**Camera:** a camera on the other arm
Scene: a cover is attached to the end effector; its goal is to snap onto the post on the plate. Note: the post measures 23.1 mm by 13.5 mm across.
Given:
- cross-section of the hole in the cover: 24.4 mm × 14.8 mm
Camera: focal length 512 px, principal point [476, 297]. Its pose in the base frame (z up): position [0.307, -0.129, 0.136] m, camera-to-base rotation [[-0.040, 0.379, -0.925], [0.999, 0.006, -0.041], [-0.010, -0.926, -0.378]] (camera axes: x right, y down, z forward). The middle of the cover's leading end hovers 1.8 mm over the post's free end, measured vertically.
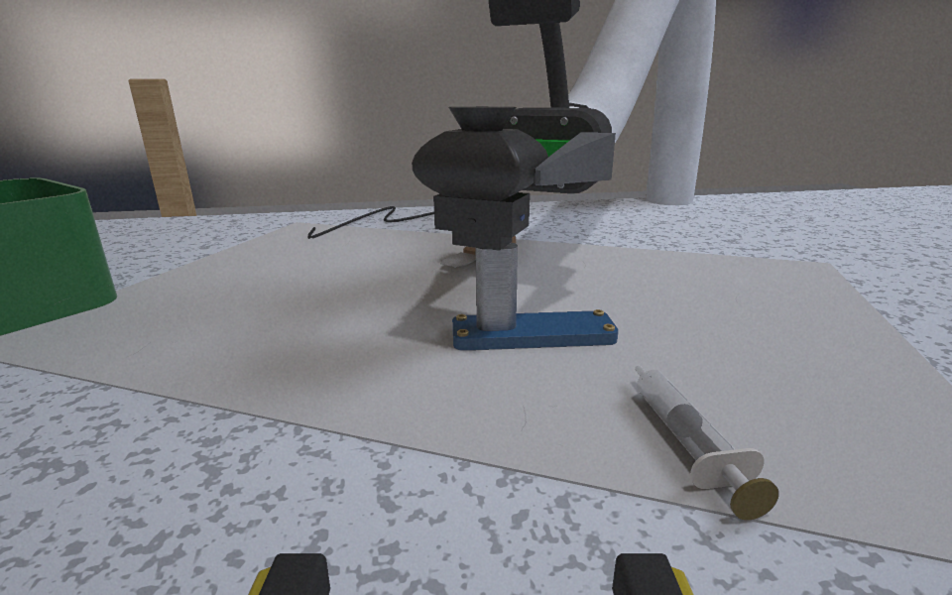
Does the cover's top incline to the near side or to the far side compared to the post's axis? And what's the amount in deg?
0°

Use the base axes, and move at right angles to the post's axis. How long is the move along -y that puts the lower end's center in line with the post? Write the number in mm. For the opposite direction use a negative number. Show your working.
Move right ≈ 7.8 mm, along [-0.02, 1.00, 0.00]
Move to the far side ≈ 1.2 mm, along [-1.00, -0.02, 0.00]
y: 7.8 × 1.0 + 1.2 × -0.02 = 7.8 mm
Answer: -7.8

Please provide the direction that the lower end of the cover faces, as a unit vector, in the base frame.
[0.00, 0.00, -1.00]

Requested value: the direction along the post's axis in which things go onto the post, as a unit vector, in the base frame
[0.00, 0.00, -1.00]

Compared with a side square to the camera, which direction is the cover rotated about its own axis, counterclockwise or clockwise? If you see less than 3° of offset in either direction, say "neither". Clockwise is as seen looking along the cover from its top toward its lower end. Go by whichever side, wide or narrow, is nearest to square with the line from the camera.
Clockwise

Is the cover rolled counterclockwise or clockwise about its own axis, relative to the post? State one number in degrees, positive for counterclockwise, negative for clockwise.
-28

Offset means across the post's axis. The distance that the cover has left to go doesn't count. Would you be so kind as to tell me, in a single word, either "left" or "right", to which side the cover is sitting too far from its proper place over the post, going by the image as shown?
left

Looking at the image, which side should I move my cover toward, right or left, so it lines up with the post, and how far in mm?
Right, 7.8 mm

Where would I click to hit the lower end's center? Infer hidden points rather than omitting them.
[482, 243]

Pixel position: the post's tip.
[496, 245]

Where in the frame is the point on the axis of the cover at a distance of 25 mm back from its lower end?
[482, 197]

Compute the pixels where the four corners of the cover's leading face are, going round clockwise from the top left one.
[451, 244], [466, 236], [512, 241], [500, 250]

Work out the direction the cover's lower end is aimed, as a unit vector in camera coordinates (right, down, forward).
[0.01, 0.93, 0.38]

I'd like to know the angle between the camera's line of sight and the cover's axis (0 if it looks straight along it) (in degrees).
74

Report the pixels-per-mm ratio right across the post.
1.8

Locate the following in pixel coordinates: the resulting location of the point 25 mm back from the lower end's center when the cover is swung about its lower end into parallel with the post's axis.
[482, 197]

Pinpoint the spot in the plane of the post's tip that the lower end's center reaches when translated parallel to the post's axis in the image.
[482, 246]

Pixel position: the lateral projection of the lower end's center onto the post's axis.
[496, 242]
